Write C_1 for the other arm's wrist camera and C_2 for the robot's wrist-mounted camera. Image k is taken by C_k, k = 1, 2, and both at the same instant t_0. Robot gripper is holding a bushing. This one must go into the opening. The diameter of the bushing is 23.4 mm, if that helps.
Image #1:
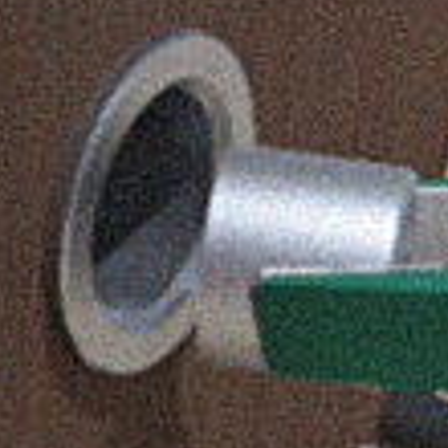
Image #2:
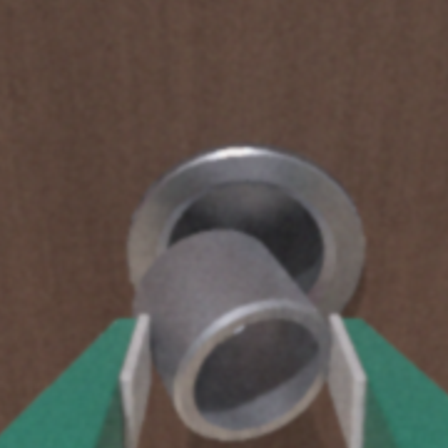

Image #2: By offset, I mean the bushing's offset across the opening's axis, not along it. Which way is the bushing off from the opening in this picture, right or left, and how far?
Left, 6 mm
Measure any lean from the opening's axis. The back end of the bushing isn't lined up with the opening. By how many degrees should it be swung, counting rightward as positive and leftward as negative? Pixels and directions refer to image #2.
-21.3°
